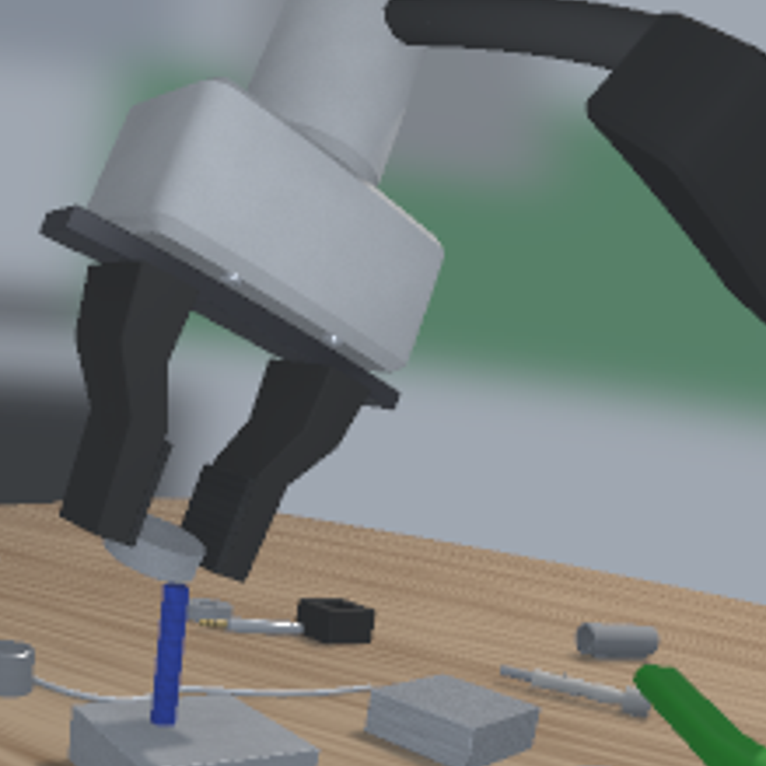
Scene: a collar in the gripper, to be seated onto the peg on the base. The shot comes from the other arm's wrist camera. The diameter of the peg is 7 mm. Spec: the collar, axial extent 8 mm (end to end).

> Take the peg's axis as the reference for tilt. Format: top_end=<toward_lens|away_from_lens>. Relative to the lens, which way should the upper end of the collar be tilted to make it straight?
top_end=away_from_lens

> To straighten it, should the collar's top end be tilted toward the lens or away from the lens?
Away from the lens, 9 degrees.

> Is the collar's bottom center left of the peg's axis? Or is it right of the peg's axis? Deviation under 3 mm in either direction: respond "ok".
left

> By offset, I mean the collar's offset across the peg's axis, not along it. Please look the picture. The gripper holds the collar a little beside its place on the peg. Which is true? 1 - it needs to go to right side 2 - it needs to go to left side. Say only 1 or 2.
1

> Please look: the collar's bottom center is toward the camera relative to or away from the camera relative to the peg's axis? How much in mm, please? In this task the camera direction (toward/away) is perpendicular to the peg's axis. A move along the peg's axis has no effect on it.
Hard to tell from this view: somewhere between 21.0 mm toward and 1.0 mm toward. A closer look or another angle would help.

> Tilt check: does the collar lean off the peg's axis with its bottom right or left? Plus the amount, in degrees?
left, 17°

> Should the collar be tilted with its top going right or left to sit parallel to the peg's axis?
left

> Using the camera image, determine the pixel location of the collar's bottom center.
[148, 559]

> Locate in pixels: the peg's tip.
[176, 585]

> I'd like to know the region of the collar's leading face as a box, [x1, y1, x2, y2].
[102, 536, 193, 584]

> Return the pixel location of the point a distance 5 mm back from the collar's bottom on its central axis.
[155, 541]

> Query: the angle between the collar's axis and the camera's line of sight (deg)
72°

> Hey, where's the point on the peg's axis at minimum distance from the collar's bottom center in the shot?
[179, 556]

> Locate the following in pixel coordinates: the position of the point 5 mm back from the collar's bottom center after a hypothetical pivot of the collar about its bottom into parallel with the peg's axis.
[150, 539]

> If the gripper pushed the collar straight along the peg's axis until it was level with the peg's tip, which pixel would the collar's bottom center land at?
[145, 590]
